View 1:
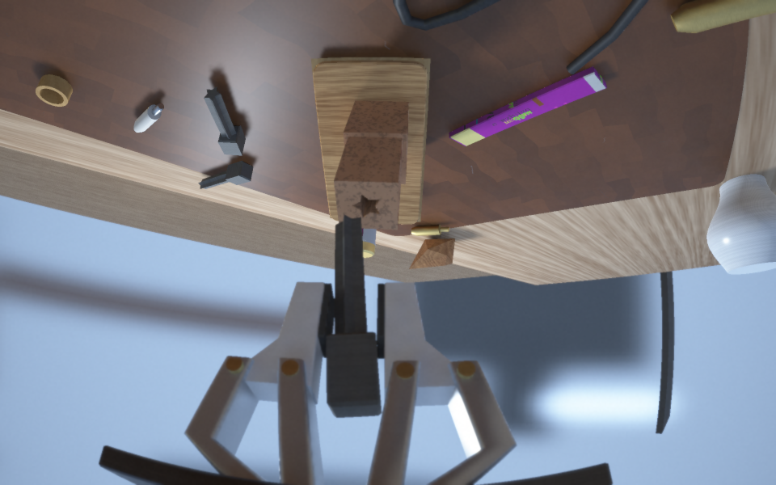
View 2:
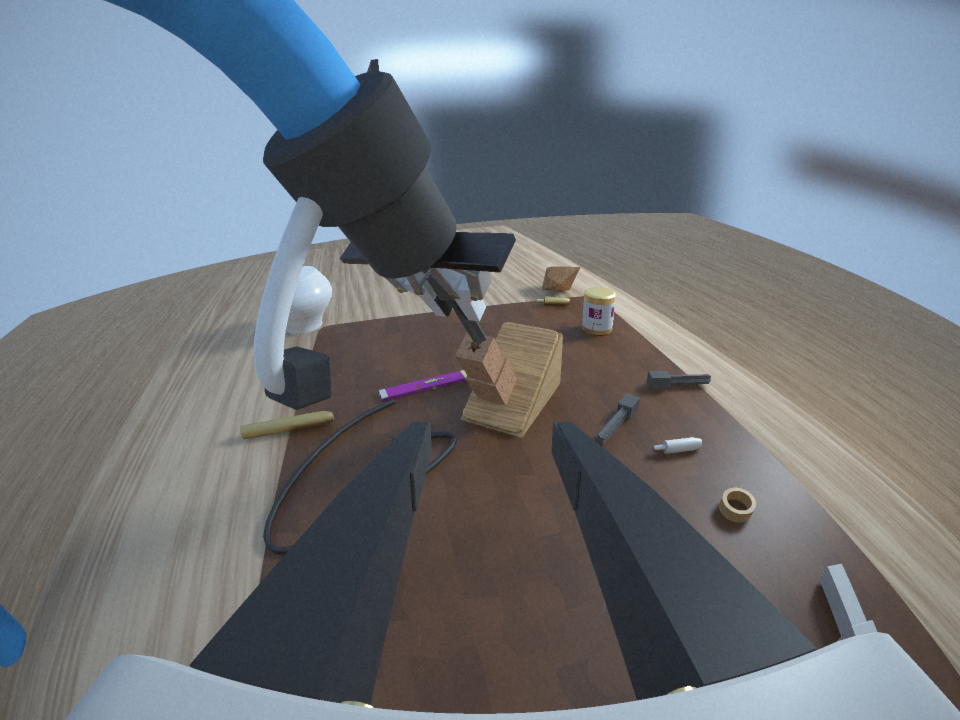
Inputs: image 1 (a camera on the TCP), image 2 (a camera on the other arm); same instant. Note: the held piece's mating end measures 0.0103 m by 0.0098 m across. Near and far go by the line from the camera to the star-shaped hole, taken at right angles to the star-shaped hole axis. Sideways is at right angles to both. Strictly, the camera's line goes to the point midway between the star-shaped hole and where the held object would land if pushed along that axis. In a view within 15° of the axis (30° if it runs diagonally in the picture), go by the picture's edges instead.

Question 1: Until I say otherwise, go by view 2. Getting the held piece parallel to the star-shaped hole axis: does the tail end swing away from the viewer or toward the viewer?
toward
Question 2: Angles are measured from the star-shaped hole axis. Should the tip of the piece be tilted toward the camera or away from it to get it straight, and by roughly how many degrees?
Away from the camera, 10°
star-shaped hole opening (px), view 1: (366, 206)
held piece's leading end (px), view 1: (349, 223)
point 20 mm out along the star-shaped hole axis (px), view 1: (360, 243)
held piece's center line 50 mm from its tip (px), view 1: (353, 349)
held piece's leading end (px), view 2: (480, 339)
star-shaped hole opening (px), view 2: (474, 346)
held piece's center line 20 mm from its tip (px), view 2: (469, 321)
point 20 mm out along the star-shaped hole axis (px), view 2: (466, 331)
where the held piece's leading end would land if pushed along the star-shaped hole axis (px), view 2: (482, 344)
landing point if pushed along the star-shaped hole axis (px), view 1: (352, 212)
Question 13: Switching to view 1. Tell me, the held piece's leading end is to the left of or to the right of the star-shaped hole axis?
left
